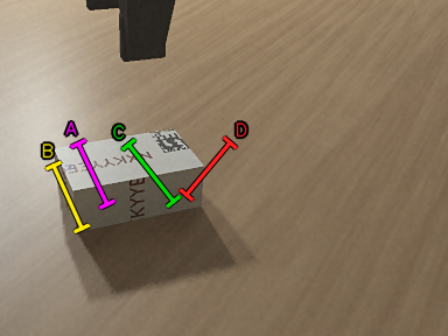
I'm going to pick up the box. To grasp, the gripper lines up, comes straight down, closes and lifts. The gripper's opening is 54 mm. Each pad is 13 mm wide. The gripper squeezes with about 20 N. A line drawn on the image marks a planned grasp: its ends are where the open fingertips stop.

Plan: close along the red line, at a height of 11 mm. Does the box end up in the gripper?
No.
